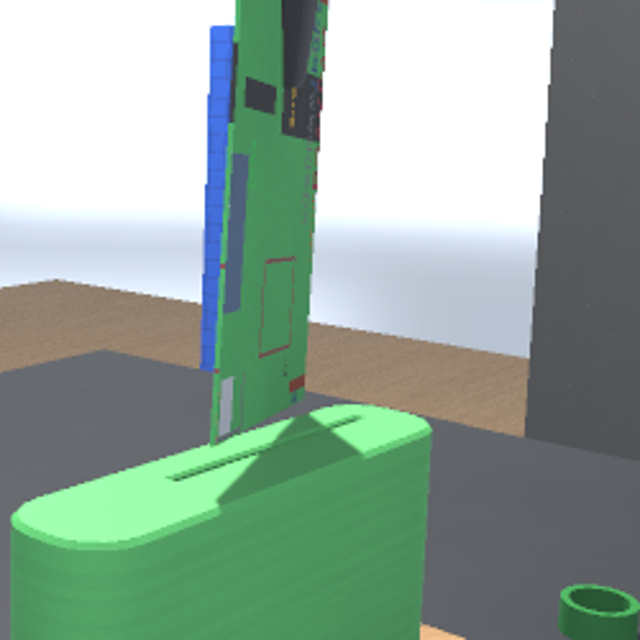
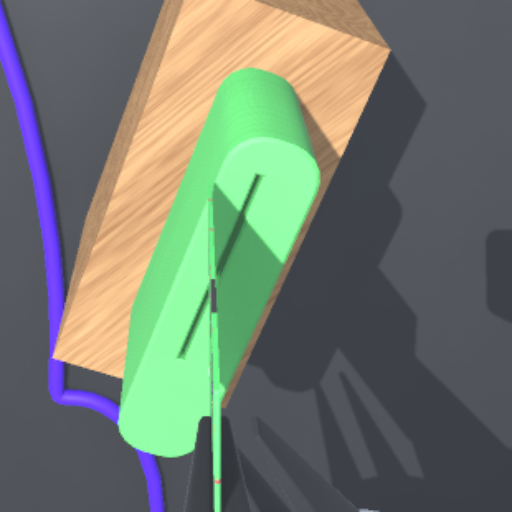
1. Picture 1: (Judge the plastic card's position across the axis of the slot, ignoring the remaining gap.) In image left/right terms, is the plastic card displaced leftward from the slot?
Yes
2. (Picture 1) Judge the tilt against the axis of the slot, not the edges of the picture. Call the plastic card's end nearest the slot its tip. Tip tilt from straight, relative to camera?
5° toward the camera.
